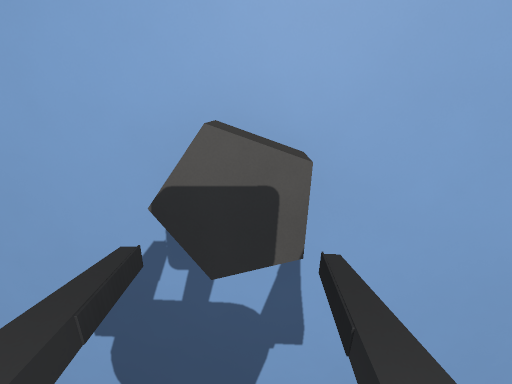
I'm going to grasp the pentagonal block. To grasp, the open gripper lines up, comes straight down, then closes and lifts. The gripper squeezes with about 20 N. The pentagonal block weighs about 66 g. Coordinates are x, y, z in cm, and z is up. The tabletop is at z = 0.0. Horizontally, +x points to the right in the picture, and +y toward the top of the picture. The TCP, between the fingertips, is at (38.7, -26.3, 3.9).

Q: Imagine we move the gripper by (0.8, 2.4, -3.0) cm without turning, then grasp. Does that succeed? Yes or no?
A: No

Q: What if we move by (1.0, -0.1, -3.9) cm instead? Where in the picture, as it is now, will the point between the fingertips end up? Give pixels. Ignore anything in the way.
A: (259, 215)

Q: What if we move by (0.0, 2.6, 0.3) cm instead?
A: (226, 196)
